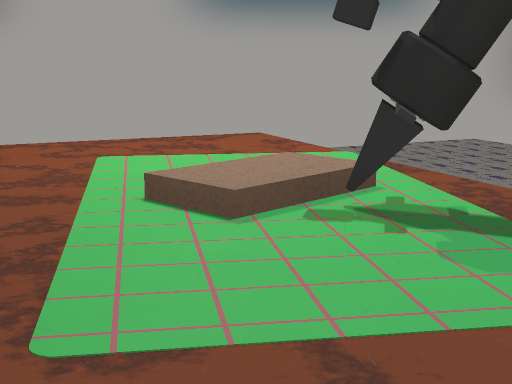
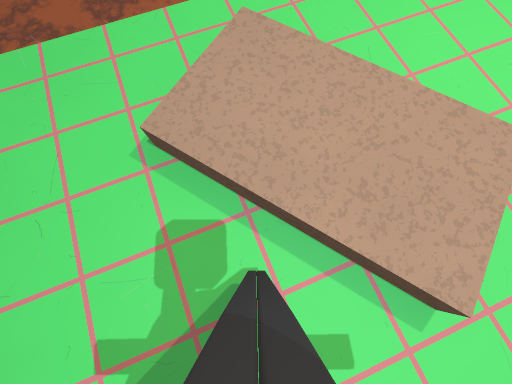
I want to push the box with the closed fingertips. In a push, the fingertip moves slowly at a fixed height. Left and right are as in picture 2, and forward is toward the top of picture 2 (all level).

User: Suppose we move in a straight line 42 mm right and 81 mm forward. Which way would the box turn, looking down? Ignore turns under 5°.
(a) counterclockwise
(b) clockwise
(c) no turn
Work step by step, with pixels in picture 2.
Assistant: The push goes from [256, 275] to [329, 126].
In picture 2, it goes mostly up.
The center of mass is at [327, 139].
The push's line passes through the center of mass.
Pushing up, through the center of mass, slides it with almost no turn.
Answer: c
